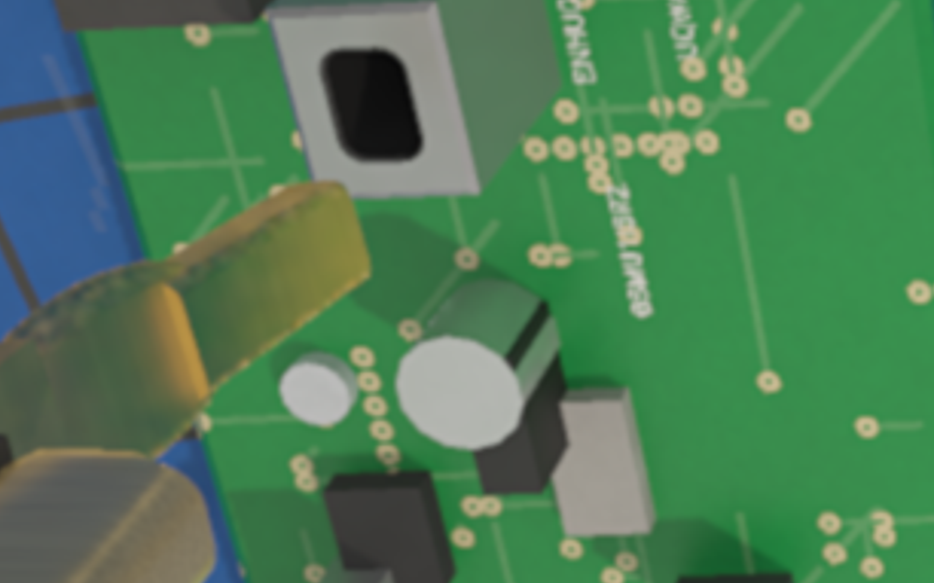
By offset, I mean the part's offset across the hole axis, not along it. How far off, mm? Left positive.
-1.2 mm

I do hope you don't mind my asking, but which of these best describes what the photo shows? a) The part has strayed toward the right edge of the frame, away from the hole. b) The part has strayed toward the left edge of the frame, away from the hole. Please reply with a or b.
a

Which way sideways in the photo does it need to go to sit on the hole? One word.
left

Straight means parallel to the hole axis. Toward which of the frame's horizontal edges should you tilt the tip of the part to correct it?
Toward the top edge

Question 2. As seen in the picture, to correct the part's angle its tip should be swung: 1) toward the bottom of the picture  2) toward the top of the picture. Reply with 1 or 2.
2

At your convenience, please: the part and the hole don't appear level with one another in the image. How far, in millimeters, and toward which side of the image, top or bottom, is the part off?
Toward the bottom, 2.0 mm

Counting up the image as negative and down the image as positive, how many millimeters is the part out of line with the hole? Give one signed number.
+2.0 mm

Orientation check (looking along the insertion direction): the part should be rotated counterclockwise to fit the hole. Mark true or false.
False
